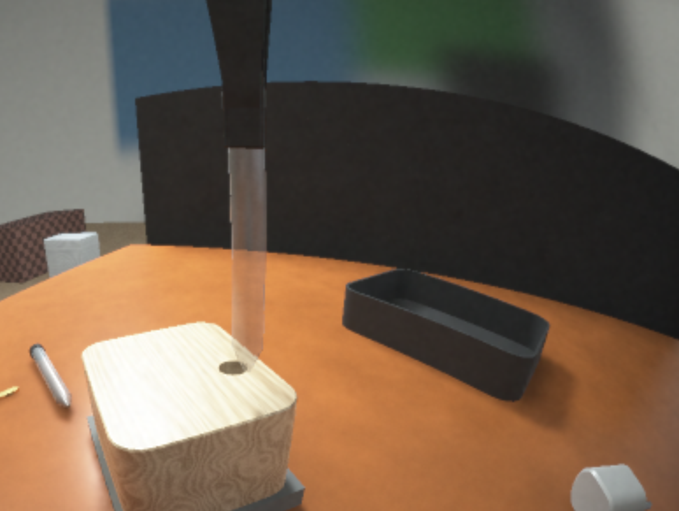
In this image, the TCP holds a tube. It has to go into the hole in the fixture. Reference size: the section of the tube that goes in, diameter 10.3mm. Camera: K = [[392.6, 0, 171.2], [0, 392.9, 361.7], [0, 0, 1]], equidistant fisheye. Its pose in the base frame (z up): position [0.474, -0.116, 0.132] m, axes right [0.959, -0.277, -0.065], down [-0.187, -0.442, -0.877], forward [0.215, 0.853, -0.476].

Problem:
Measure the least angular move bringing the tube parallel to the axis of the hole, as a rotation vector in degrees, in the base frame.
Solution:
[-2, 1, 0]

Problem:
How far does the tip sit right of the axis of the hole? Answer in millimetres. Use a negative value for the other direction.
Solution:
5.3

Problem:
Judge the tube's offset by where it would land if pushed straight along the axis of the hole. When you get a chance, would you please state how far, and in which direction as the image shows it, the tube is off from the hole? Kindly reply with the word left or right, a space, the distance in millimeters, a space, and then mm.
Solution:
right 5.3 mm

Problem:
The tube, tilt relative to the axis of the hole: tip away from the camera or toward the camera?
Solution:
Away

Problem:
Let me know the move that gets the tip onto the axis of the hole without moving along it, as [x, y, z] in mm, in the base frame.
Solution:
[3.3, 19.5, 0.0]

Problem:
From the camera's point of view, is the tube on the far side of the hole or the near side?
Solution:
The near side

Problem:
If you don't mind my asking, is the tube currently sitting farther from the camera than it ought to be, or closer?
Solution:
closer

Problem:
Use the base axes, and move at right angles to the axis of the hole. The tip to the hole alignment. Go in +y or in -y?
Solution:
+y

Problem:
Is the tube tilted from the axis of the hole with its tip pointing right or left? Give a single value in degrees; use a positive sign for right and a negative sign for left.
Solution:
0.0

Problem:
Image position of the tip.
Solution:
x=247, y=370

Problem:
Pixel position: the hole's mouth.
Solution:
x=232, y=367

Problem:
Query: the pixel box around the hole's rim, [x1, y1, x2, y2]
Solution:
[218, 360, 247, 375]

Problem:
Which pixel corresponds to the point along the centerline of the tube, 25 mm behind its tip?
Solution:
x=248, y=304

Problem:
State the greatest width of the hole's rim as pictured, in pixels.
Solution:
29

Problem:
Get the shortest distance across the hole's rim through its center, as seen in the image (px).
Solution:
15

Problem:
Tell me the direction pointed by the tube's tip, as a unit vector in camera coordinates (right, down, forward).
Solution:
[0.07, 0.85, 0.52]

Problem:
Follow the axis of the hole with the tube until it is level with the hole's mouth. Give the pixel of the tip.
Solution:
x=246, y=393

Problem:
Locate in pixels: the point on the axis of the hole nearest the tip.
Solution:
x=233, y=346
